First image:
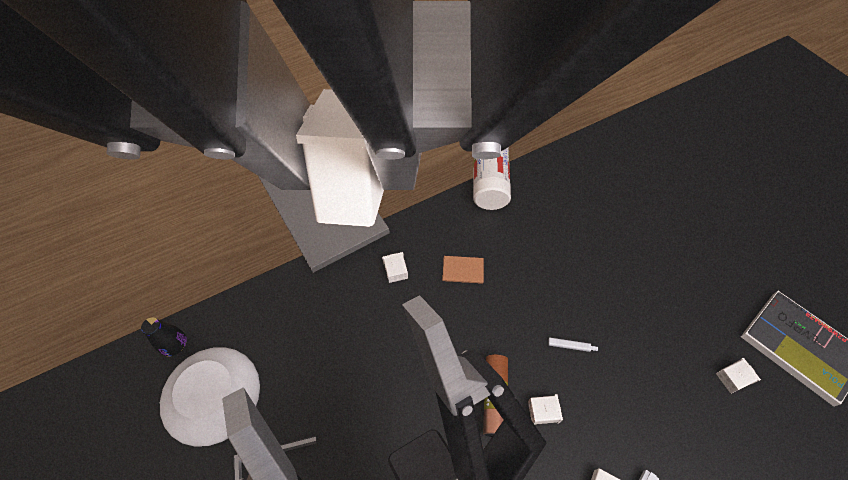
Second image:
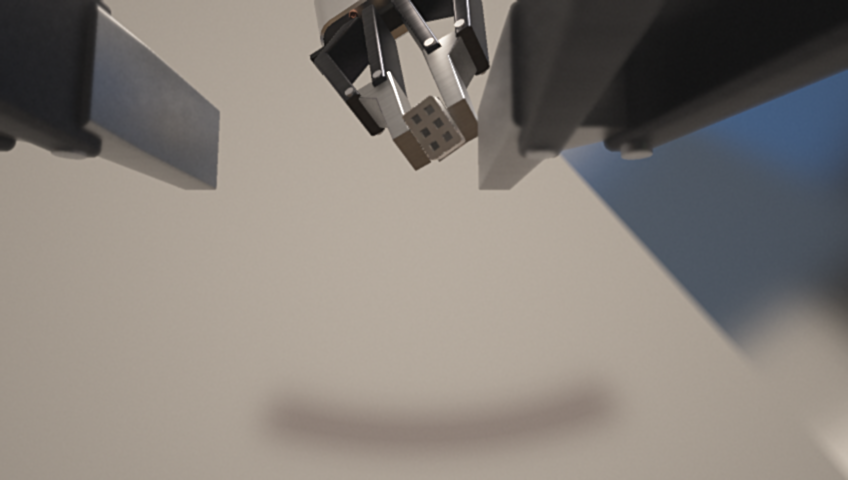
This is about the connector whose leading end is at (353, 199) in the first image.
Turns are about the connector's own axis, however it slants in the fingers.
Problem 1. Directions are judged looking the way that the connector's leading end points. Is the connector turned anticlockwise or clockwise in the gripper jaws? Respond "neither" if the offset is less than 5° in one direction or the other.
Clockwise
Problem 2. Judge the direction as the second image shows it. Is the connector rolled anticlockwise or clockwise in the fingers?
Anticlockwise
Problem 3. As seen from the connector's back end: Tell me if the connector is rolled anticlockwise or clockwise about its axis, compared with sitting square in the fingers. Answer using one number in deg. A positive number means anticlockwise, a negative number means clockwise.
-6
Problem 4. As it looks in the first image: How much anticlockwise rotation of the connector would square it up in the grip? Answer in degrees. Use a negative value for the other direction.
6
